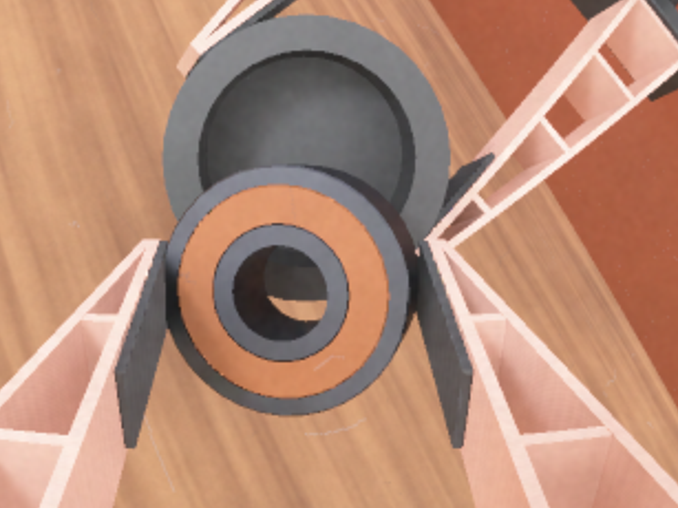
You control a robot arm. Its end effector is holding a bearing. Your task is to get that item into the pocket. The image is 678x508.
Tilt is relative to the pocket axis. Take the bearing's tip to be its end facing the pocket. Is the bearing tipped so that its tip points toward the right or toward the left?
Its tip points toward the right.
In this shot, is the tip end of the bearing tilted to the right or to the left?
It's tilted to the right.
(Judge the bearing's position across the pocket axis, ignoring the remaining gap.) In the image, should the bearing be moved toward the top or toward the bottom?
Top
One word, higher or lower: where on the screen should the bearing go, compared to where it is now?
higher
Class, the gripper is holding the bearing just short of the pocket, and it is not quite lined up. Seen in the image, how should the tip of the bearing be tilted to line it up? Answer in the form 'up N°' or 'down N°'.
up 3.7°
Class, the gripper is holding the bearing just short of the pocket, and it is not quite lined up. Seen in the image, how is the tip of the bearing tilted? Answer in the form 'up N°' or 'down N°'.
down 3.7°
